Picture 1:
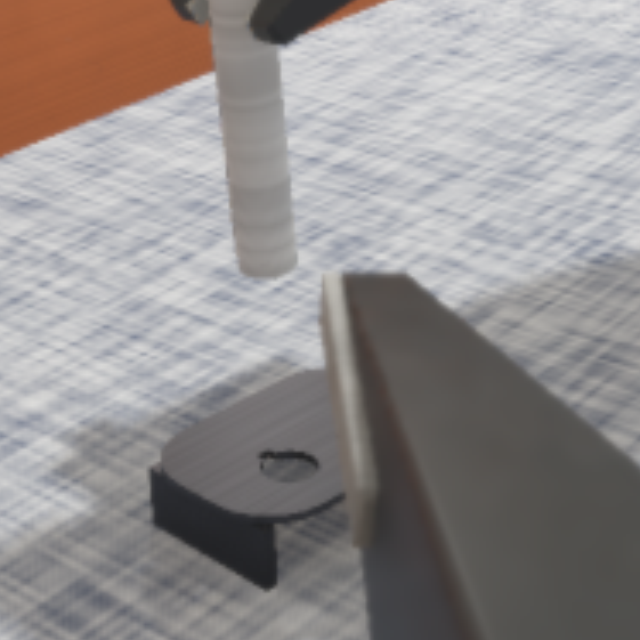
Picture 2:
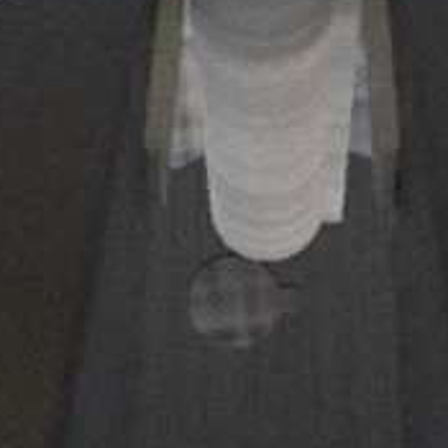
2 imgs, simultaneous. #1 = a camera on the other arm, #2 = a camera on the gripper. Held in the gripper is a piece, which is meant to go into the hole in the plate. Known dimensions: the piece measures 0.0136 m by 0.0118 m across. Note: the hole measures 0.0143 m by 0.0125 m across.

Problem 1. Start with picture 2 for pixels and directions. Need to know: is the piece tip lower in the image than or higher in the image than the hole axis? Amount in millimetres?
1 mm higher
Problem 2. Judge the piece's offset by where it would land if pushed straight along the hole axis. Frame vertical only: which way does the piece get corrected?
Toward the bottom
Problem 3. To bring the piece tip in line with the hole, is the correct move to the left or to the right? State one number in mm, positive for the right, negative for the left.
-4
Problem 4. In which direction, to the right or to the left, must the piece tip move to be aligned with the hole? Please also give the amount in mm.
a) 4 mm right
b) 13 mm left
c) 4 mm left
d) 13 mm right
c
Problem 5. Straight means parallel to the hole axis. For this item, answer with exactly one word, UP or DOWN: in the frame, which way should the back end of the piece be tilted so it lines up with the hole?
DOWN
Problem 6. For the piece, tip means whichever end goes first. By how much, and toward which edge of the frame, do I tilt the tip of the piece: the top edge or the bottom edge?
6° toward the top edge
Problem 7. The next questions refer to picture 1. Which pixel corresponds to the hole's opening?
x=289, y=466
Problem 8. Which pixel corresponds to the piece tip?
x=268, y=265
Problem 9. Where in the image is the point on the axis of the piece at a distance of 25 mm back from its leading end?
x=256, y=150
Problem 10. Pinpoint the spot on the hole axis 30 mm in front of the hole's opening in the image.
x=287, y=339
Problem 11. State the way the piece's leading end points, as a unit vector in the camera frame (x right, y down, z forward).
[0.12, 0.84, 0.53]
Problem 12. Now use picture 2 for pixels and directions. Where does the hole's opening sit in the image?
x=234, y=299
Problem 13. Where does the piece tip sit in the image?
x=267, y=207
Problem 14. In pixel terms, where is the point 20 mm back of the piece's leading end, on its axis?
x=265, y=135
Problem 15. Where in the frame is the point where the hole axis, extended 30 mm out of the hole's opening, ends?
x=230, y=246
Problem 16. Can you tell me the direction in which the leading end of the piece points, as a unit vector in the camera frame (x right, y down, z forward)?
[0.00, 0.46, 0.89]
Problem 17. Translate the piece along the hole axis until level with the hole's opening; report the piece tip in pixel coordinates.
x=266, y=294
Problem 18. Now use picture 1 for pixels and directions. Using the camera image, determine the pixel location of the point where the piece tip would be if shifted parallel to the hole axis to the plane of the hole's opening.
x=273, y=460
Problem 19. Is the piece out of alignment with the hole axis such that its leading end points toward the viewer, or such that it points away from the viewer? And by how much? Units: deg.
4 deg away
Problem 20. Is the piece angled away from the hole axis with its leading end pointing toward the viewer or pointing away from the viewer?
Away
